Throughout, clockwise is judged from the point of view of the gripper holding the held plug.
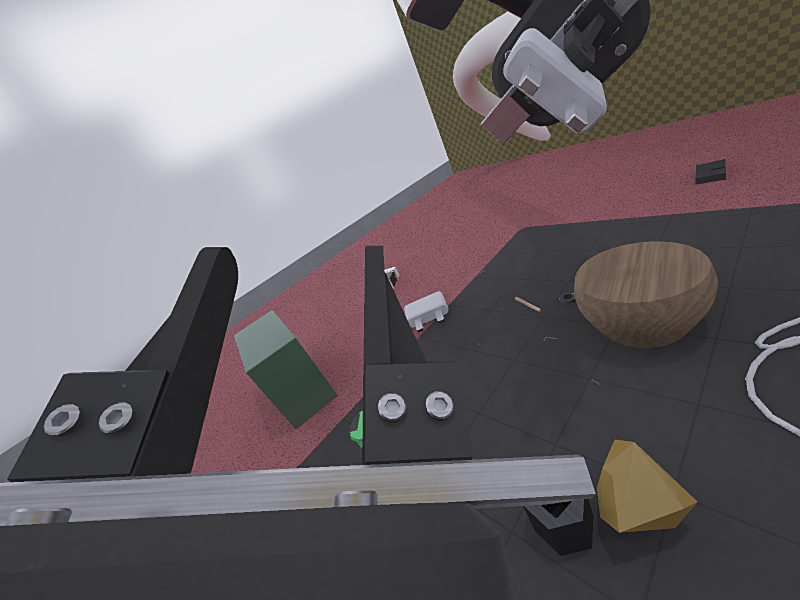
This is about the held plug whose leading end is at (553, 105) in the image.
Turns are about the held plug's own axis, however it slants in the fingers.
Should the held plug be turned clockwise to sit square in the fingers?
no
